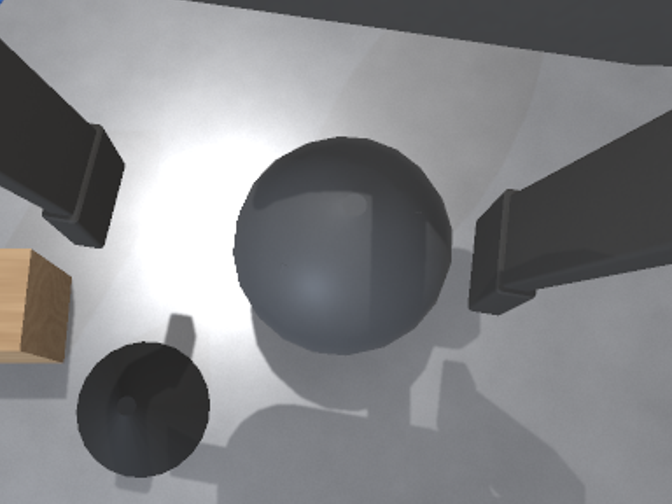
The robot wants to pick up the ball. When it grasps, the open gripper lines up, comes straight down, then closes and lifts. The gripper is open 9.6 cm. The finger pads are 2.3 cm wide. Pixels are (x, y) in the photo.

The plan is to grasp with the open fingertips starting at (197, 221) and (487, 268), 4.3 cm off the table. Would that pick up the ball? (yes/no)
yes
